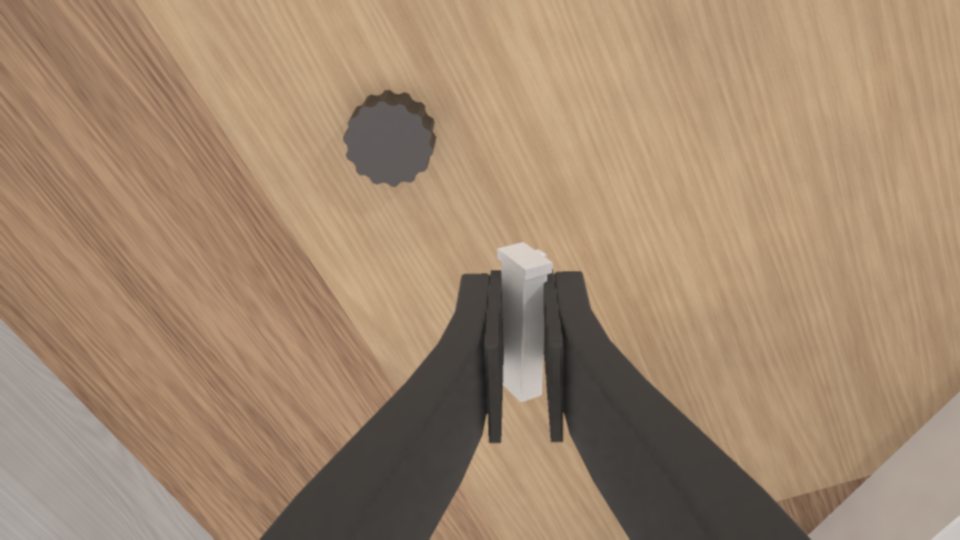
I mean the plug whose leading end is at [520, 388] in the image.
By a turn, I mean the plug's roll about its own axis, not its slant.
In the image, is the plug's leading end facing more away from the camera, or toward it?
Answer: away
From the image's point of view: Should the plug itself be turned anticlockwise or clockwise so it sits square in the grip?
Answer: clockwise
